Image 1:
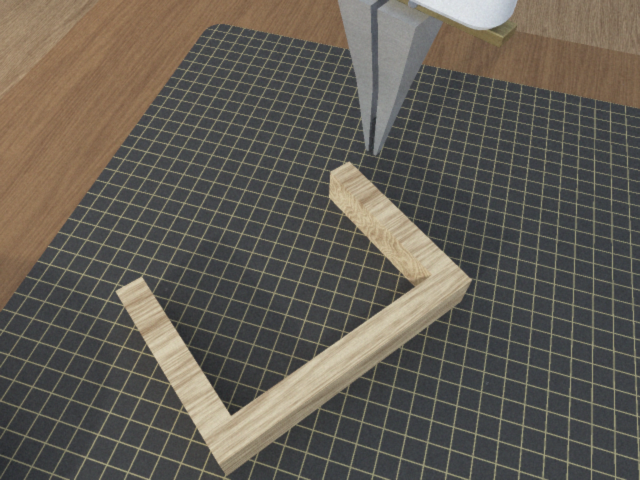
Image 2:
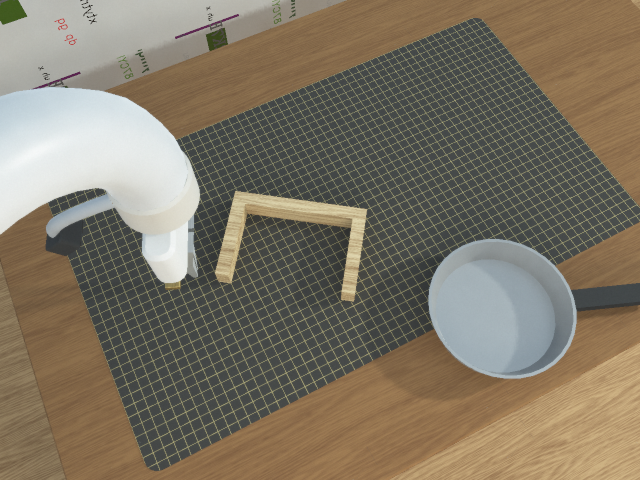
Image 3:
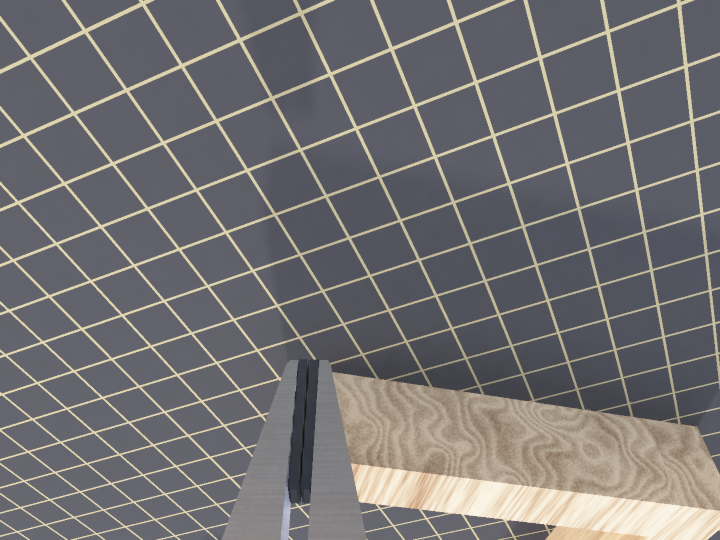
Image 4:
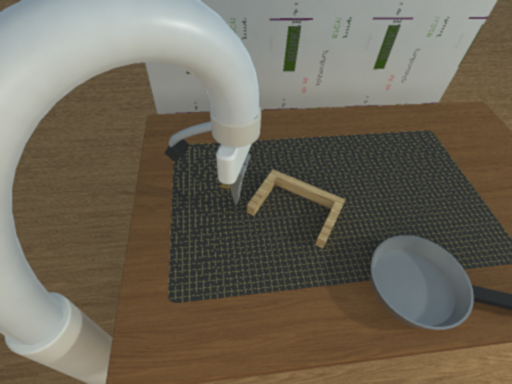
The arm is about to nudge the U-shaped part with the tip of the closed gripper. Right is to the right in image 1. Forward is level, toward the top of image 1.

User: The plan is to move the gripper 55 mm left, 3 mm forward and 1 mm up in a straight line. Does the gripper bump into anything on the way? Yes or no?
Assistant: No
